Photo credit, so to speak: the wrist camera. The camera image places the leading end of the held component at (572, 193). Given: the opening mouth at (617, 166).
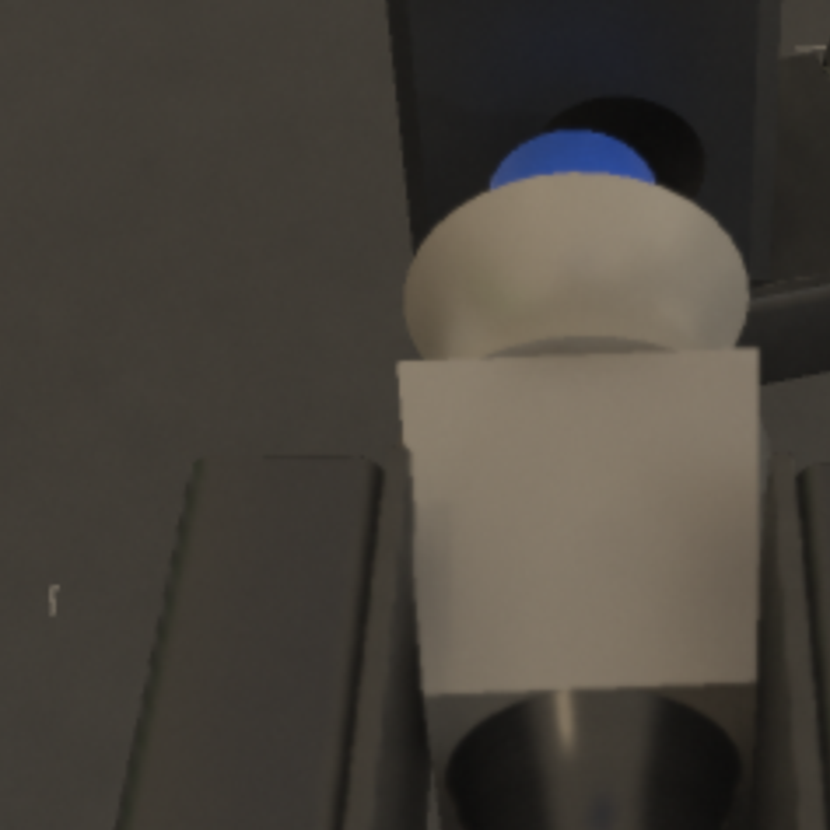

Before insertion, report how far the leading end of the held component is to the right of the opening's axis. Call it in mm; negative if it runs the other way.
-2.6

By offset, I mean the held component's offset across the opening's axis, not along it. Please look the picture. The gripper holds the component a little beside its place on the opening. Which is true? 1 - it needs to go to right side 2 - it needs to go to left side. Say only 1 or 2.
1

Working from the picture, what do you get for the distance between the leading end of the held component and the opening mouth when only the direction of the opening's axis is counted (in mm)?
2.6 mm

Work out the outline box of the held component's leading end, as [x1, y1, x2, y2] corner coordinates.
[492, 130, 651, 253]

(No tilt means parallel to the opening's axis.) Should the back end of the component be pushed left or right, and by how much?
Left, 2°

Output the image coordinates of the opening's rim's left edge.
(530, 165)

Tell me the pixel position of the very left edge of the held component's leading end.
(492, 194)

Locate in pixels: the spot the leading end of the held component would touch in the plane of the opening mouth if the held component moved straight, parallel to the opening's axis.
(573, 165)
